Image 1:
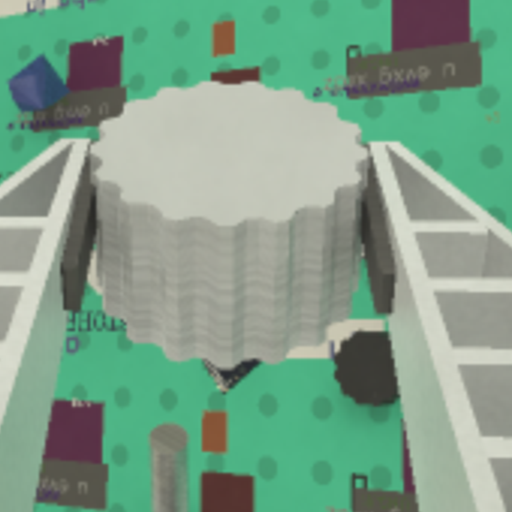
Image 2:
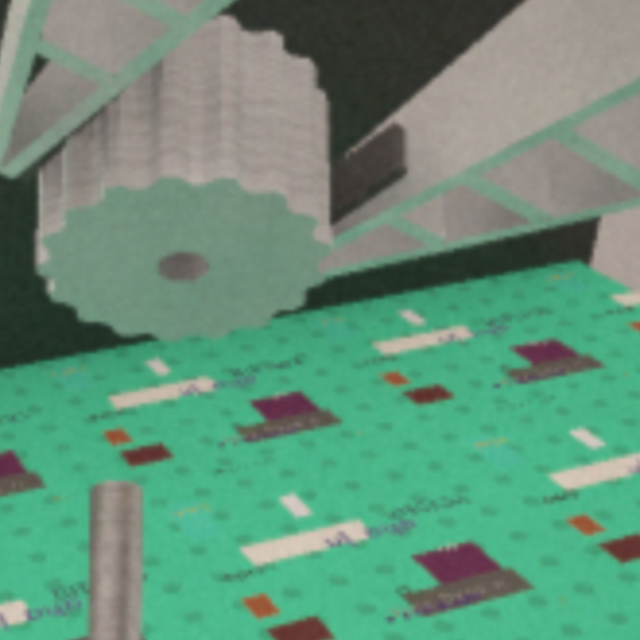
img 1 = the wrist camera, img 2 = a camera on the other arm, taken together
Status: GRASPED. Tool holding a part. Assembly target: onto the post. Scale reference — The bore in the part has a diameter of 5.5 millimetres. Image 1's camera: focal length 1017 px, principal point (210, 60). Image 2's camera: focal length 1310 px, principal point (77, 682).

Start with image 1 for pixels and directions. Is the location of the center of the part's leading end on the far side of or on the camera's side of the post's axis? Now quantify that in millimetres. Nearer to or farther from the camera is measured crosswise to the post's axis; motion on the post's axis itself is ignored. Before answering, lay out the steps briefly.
Image 1: leading end at (227, 276), post at (168, 438)
Image 2: leading end at (182, 267), post at (116, 491)
Let g be the gap along the axis, d the offset away from image 1's camera, and s the offset to the right in image 1
s ≈ 7.5 mm
In image 1 it looks 17.7 mm out along the axis: 0.69 g + 0.73 d - 0.03 s = 17.7
In image 2 it looks 23.4 mm out along the axis: 0.92 g - 0.31 d - 0.24 s = 23.4
Solving: g = 27.0 mm, d = -1.0 mm
Final answer: camera's side, 1.0 mm
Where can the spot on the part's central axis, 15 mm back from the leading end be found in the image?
(228, 168)
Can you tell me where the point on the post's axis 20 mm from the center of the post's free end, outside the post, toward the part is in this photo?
(165, 318)
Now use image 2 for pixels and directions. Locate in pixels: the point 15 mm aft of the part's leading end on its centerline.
(182, 144)
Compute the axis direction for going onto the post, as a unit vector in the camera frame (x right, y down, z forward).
[-0.02, 0.97, -0.25]
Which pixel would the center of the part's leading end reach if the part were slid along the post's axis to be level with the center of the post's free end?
(182, 507)
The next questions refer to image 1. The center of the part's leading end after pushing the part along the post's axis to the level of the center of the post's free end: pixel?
(226, 442)
